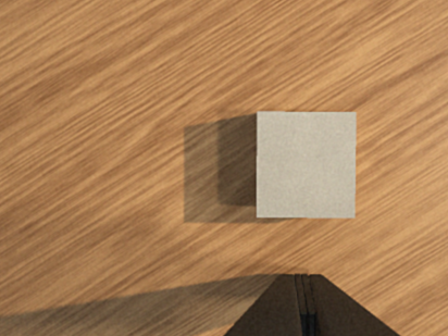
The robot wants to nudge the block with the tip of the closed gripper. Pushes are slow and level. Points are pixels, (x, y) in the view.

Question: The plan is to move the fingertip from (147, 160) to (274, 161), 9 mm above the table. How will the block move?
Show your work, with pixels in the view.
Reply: In the view, it goes mostly right.
The center of mass is at (304, 162).
The push's line passes through the center of mass.
Pushing right, through the center of mass, slides it with almost no turn.
Answer: It slides along with almost no turn.
